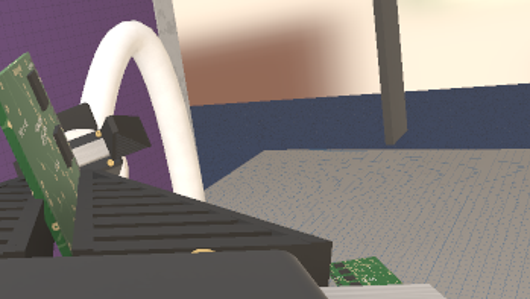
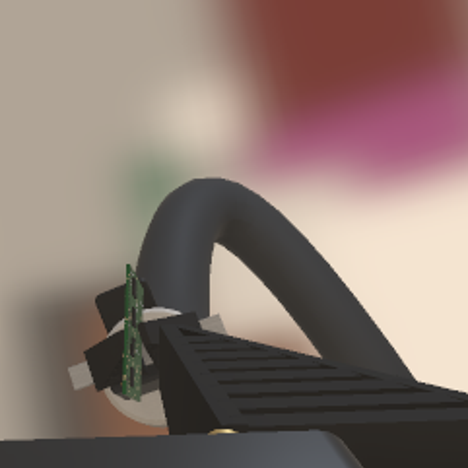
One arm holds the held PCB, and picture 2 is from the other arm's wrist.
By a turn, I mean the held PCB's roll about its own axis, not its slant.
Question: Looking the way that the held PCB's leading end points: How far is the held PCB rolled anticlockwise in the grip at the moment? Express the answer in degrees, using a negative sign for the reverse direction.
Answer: 21
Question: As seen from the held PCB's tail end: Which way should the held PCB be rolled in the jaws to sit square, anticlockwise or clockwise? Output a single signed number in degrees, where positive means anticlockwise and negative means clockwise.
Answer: -21
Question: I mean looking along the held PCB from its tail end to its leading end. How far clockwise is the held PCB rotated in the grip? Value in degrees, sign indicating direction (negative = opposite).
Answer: -21
